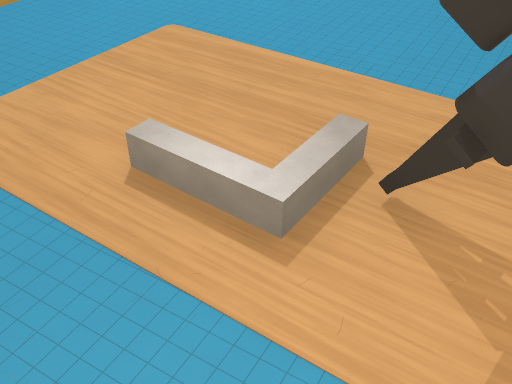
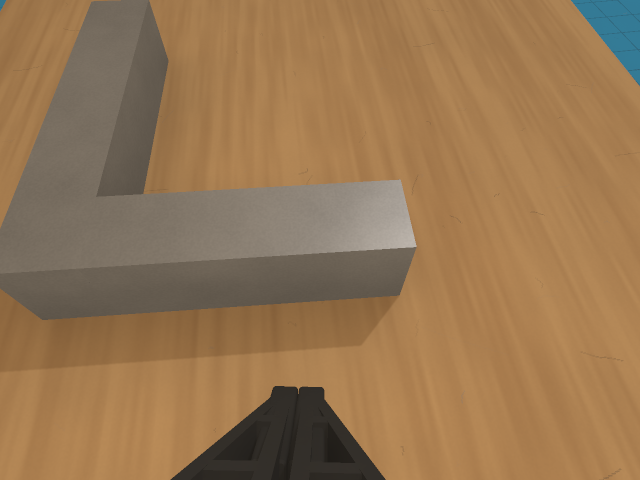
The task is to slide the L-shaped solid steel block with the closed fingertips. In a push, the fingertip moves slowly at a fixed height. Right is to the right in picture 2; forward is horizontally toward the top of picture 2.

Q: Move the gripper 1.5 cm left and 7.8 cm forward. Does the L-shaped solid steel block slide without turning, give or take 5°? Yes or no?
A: No
